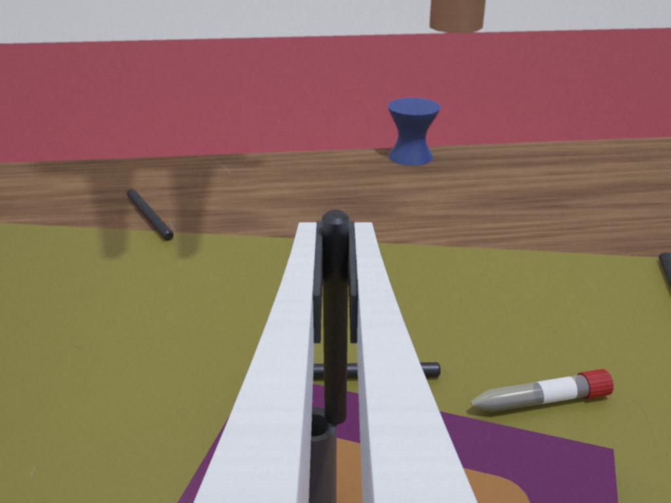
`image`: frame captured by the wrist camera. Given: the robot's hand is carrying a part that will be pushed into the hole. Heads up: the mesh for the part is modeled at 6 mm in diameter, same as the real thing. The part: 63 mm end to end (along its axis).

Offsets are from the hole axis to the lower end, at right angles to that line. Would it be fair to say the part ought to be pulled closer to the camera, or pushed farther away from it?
pulled
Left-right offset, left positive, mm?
-5.8 mm
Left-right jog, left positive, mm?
5.8 mm
